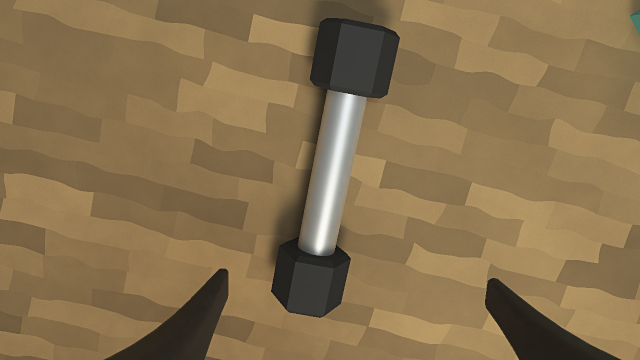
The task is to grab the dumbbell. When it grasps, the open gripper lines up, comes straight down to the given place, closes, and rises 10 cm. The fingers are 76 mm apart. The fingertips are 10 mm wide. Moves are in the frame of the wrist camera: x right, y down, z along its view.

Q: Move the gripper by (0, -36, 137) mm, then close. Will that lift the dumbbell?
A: No.

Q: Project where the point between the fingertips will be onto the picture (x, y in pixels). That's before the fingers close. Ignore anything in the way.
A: (338, 173)

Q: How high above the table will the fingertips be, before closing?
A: 35 mm

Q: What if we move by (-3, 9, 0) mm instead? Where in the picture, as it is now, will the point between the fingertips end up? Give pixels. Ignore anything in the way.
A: (347, 318)

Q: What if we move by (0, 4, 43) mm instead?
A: (349, 271)

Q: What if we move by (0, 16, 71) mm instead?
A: (344, 288)
